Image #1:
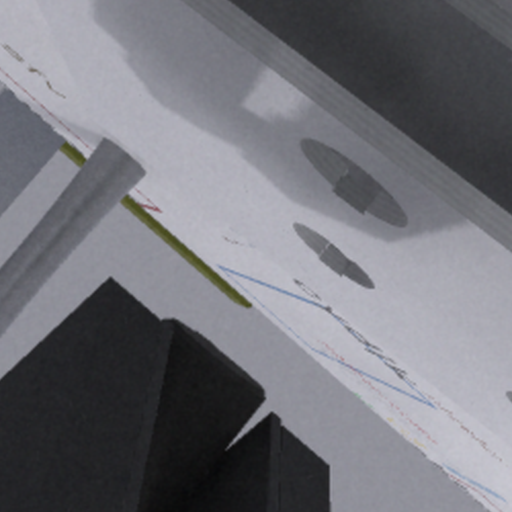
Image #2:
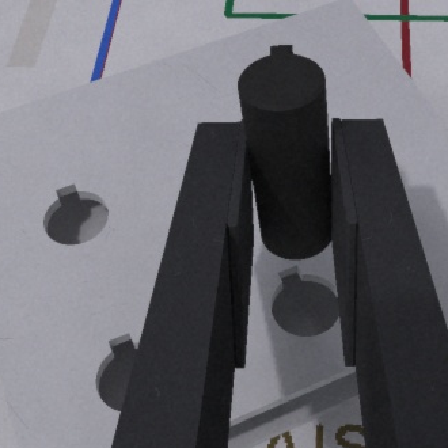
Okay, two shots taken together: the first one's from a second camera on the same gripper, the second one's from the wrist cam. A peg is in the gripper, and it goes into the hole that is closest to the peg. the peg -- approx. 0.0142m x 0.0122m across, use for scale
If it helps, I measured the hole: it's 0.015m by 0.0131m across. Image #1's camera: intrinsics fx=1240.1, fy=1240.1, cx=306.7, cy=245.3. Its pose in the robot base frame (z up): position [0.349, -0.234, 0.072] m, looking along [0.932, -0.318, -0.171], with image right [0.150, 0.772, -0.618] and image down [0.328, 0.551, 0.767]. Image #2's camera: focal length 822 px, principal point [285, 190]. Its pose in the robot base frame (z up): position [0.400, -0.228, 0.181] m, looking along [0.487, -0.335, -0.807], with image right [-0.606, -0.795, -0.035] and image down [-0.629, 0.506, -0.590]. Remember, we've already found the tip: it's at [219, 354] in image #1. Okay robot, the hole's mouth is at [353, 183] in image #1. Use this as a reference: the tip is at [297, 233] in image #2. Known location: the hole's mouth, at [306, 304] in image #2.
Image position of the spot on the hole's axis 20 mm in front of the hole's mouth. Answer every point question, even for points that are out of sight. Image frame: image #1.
[221, 346]
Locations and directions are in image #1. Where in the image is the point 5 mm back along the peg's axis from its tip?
[186, 395]
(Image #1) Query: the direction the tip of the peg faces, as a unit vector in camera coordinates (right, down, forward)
[0.62, -0.78, 0.05]
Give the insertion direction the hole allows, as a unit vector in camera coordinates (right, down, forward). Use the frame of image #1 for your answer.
[0.62, -0.77, 0.17]
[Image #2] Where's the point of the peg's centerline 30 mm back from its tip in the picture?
[282, 96]
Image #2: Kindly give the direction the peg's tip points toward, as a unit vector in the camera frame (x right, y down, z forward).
[0.08, 0.68, 0.73]
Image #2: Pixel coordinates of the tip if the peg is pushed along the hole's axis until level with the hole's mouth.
[299, 293]
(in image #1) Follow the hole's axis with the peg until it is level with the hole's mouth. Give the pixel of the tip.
[351, 189]
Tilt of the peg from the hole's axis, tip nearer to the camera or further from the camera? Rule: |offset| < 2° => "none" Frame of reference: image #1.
Nearer
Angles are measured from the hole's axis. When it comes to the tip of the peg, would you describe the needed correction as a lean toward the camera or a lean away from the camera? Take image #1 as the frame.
Away
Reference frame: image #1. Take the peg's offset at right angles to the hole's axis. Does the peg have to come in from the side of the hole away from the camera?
Yes
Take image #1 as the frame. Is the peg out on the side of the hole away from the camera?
Yes
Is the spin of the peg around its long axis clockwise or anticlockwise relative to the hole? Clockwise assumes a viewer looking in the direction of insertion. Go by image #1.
Clockwise
